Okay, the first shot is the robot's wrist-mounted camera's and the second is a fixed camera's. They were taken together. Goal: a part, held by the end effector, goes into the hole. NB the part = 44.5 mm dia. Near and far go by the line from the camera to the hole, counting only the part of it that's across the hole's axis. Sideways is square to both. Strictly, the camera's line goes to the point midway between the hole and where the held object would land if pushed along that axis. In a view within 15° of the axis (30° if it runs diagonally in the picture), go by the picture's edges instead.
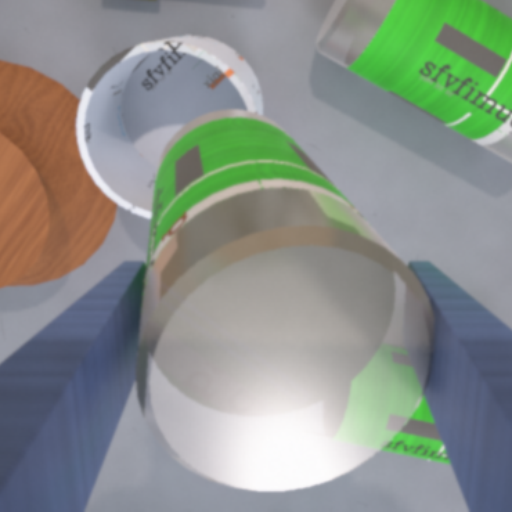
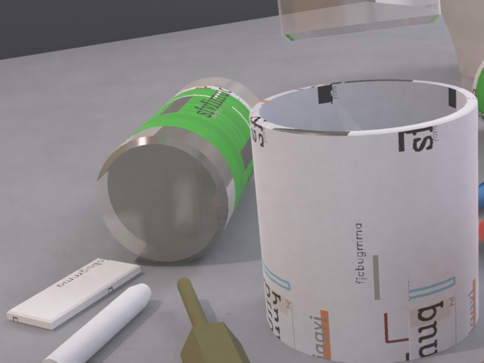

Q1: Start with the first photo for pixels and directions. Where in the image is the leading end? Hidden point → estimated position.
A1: [231, 181]
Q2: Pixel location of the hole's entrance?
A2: [168, 135]
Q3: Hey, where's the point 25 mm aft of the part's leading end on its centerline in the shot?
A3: [240, 210]
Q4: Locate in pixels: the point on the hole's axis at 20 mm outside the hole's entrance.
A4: [155, 150]
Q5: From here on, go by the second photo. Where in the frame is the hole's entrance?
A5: [361, 103]
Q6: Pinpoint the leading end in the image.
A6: [361, 32]
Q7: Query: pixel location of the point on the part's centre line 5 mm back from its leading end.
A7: [359, 14]
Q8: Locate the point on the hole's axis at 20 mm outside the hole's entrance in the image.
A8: [357, 26]
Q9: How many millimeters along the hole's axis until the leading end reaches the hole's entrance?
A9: 15 mm
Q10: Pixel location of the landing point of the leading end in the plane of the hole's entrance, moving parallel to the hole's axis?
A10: [363, 84]
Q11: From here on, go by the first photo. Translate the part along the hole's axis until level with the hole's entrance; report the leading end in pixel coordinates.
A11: [234, 168]
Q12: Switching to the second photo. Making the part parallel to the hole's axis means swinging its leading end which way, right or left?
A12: left
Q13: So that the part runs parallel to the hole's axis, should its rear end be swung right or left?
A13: right
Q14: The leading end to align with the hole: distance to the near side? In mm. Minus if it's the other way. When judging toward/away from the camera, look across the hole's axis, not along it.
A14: +23
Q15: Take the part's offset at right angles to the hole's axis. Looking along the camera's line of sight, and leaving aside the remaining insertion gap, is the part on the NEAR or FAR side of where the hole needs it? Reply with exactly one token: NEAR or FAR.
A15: FAR
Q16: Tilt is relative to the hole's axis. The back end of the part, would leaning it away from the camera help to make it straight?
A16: No
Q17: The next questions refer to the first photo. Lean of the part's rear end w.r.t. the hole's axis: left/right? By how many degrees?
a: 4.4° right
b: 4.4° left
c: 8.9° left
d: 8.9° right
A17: d
